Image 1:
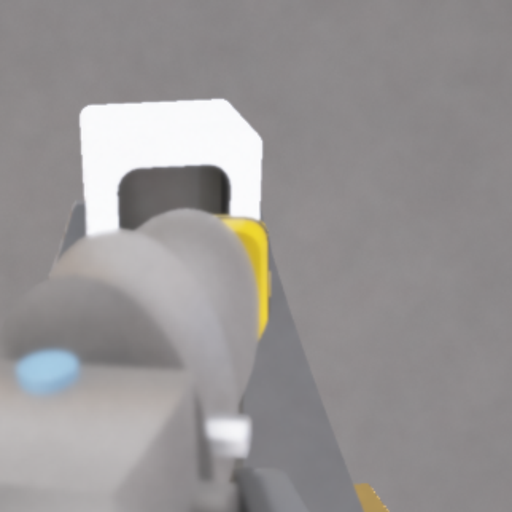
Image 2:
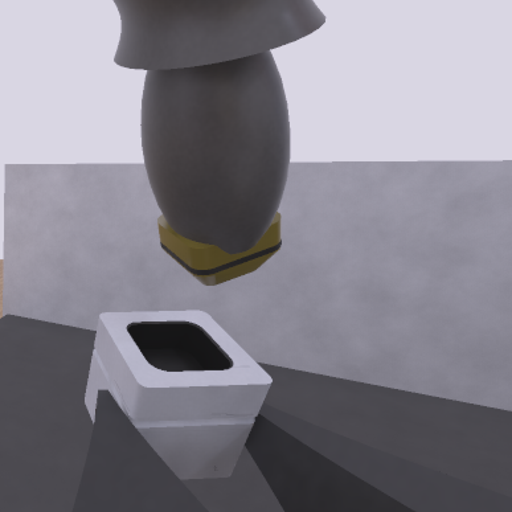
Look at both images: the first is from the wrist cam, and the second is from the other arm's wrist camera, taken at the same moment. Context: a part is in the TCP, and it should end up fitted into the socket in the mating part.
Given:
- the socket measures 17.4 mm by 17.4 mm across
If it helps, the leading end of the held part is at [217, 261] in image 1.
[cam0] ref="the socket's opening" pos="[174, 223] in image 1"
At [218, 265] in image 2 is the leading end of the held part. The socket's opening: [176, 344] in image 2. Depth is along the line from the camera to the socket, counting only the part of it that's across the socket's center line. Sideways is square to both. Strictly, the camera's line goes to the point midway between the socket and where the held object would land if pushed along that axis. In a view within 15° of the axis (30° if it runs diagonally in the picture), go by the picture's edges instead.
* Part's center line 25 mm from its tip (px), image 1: [173, 336]
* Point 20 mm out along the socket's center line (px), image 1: [191, 265]
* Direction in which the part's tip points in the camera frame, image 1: [0.28, -0.53, 0.80]
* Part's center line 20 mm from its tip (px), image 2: [210, 173]
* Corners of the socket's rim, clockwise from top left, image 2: [123, 323], [195, 321], [238, 368], [155, 370]
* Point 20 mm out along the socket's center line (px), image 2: [200, 262]
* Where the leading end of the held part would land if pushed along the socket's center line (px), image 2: [193, 343]
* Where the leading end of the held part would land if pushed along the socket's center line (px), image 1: [198, 221]
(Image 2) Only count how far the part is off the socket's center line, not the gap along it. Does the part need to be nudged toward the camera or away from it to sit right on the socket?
Toward it
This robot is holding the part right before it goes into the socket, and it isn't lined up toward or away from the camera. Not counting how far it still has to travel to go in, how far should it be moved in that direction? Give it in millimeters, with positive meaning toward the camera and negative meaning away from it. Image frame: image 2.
+2.3 mm
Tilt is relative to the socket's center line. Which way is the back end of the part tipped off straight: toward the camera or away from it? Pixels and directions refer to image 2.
The back end is tipped toward the camera.
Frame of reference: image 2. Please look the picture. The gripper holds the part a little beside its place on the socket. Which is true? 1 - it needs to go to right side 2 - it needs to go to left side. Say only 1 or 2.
2
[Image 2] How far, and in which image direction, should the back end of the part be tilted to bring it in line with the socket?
15.8° to the right
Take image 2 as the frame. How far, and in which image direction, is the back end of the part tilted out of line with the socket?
15.8° to the left
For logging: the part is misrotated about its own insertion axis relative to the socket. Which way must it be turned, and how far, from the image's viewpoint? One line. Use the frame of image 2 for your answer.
clockwise 2.9 degrees
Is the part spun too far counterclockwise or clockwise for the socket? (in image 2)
Counterclockwise
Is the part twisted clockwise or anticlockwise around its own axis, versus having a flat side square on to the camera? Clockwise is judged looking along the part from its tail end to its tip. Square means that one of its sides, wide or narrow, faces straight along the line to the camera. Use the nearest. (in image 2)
Anticlockwise
